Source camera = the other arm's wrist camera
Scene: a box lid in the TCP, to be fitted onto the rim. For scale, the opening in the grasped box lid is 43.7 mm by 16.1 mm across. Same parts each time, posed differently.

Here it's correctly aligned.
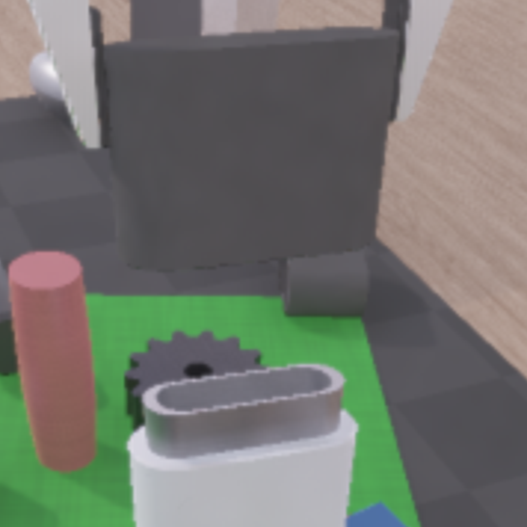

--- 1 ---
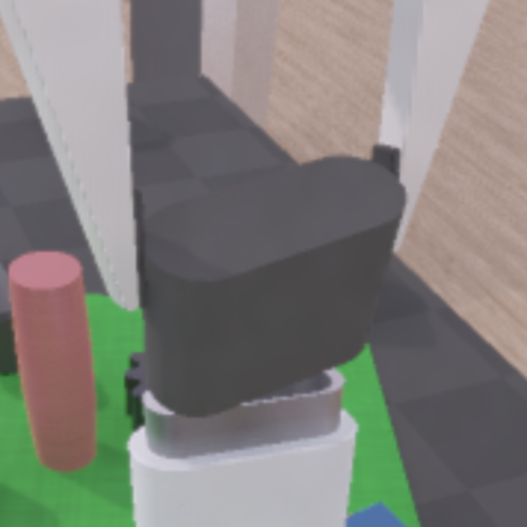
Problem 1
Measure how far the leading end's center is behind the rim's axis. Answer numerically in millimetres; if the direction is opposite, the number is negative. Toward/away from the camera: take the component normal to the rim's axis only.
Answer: 0.7
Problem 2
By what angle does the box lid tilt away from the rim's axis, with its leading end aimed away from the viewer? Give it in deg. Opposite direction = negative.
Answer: 20
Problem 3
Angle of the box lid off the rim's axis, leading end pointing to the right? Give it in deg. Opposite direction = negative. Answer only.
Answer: -4
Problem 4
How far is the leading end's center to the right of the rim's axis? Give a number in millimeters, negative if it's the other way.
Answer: 2.5
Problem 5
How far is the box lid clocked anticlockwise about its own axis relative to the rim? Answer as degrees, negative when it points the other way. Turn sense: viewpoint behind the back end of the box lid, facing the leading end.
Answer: 13
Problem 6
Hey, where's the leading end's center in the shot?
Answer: (258, 355)
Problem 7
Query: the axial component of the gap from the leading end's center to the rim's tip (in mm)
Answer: 6.7 mm

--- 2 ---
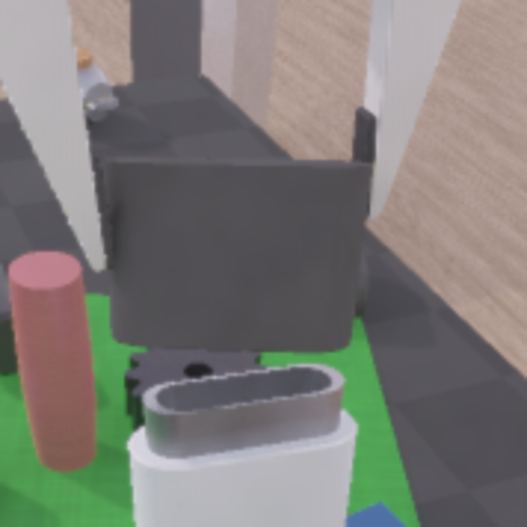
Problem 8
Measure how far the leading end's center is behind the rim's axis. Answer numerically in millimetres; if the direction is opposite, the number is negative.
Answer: 2.7
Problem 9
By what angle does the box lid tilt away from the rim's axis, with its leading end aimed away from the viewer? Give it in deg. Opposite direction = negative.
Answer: -8
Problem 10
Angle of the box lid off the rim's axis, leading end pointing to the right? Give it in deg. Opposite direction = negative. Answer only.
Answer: -2
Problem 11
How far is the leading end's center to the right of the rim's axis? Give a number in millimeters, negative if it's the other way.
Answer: -3.1
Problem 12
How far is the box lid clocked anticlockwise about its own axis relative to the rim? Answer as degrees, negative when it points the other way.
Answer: -19
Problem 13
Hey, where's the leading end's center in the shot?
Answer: (229, 337)
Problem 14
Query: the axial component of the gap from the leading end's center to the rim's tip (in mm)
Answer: 9.5 mm

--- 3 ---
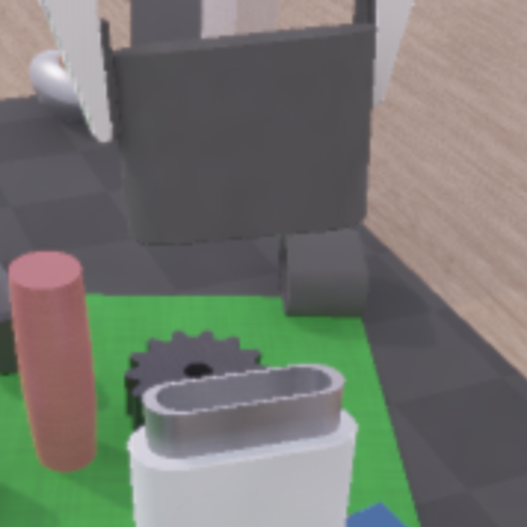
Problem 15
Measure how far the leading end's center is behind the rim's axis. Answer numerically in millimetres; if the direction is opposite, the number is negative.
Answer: 19.8
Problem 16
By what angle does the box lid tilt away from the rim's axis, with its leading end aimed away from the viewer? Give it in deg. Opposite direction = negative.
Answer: 0
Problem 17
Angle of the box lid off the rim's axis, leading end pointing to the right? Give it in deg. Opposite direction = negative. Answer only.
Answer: 3
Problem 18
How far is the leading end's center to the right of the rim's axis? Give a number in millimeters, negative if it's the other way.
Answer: -0.4
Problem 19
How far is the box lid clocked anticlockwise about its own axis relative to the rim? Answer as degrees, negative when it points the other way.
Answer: -15
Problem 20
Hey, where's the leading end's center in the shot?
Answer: (246, 224)
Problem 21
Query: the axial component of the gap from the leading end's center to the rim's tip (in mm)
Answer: 26.1 mm

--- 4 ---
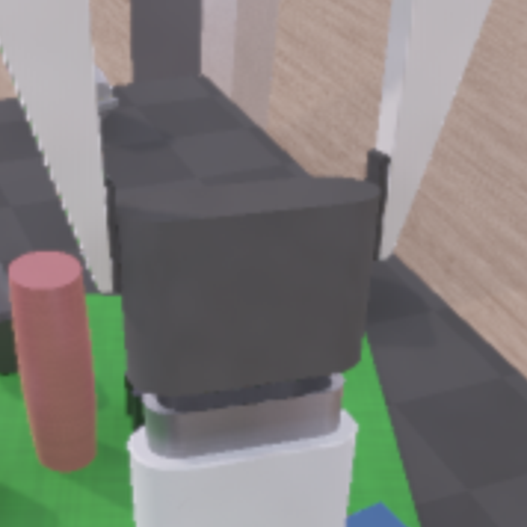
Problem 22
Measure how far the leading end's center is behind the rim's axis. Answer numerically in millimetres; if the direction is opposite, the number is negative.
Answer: 0.1
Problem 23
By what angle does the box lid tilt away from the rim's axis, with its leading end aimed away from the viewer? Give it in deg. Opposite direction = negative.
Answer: 0
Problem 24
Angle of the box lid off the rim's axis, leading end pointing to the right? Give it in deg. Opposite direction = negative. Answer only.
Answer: 0
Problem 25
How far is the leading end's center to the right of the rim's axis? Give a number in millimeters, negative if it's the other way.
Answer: 0.0
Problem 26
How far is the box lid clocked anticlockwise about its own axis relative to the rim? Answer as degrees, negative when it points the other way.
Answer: 0
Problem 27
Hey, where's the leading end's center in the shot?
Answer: (245, 365)
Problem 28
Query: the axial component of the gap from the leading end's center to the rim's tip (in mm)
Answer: 4.9 mm

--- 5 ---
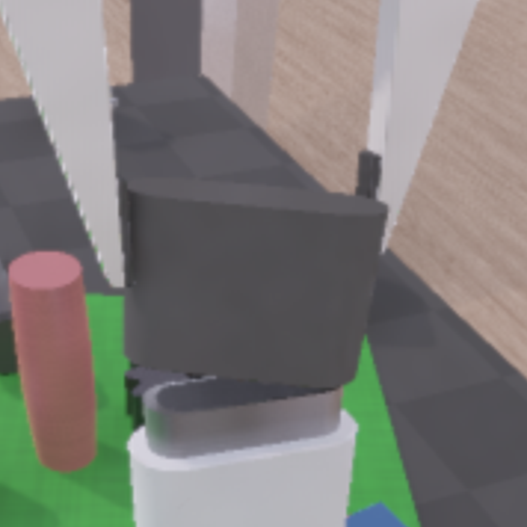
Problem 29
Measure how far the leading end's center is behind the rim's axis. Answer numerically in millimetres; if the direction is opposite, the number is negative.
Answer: 3.4
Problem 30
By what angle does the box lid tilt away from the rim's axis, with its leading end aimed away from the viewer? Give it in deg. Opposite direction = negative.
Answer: -3
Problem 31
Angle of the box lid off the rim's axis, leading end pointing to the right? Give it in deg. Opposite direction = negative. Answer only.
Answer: -5
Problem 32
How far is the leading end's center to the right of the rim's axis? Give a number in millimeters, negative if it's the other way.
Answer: -1.3
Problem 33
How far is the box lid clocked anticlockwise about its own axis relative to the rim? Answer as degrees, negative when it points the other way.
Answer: -23
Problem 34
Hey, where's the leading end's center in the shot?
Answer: (238, 361)
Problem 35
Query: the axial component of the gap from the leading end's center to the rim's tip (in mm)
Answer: 4.2 mm

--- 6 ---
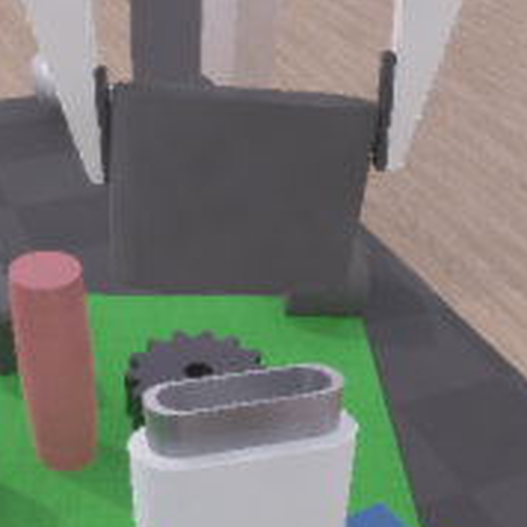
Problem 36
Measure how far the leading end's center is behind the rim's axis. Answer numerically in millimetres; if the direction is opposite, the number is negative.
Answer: 10.2
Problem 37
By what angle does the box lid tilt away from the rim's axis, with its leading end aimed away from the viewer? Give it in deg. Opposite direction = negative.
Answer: -2
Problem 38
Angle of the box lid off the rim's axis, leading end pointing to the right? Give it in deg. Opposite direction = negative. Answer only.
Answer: -6
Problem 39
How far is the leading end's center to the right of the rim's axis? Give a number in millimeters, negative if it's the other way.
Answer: -3.4
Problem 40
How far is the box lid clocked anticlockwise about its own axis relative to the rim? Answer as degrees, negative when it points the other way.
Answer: -6
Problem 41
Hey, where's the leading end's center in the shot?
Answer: (229, 276)
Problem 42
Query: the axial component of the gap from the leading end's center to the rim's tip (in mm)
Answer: 19.0 mm

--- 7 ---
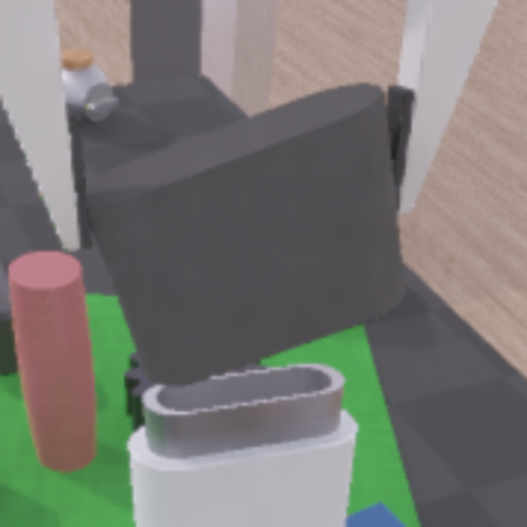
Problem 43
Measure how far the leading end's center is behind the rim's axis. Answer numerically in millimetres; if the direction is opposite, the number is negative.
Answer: -12.7
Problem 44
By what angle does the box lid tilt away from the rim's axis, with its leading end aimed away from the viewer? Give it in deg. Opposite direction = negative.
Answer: 4
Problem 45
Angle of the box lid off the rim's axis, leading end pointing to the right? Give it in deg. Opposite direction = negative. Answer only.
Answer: 15
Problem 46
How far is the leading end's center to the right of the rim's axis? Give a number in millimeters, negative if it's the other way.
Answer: 4.6
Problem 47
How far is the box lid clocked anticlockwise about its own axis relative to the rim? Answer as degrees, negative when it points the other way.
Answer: -5
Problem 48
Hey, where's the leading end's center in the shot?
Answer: (271, 329)
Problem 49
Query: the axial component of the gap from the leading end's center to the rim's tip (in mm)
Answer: 17.3 mm
